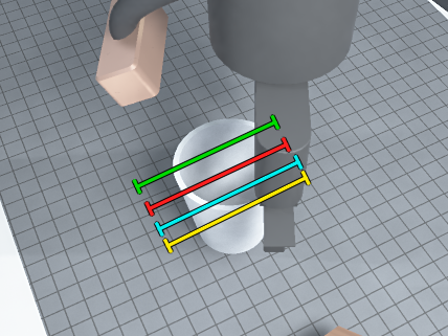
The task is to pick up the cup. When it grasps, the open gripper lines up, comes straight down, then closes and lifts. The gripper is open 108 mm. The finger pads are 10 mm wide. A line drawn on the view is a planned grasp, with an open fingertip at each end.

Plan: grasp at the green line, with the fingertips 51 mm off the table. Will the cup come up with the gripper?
No.
